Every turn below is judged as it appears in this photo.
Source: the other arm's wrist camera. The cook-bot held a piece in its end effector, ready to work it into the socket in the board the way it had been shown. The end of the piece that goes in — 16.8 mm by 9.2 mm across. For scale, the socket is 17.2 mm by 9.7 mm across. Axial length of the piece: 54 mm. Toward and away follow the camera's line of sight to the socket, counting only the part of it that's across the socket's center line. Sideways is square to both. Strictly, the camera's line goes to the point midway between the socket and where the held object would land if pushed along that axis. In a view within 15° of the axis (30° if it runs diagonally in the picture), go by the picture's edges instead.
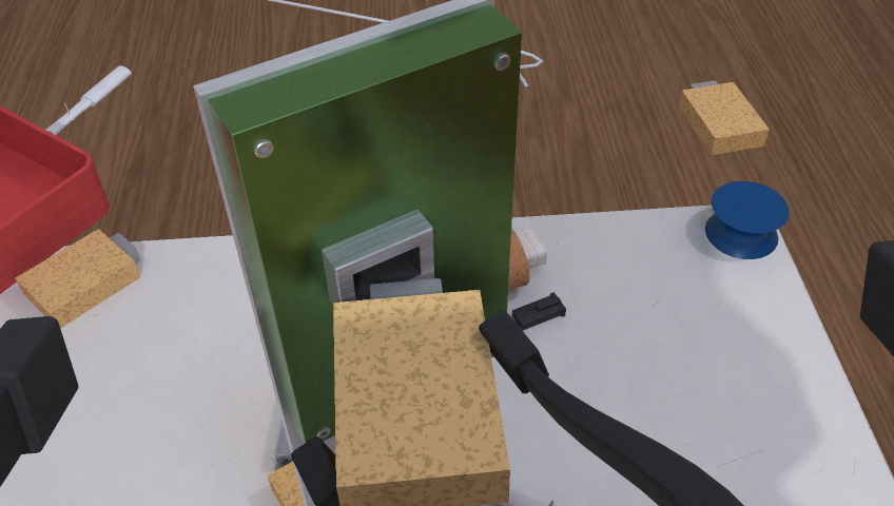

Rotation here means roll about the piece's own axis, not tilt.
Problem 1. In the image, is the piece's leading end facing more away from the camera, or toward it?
away
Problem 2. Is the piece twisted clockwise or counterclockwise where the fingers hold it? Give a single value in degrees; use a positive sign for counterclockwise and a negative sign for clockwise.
-18.2
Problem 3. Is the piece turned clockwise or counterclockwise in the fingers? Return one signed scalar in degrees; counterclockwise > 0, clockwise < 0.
-18.2
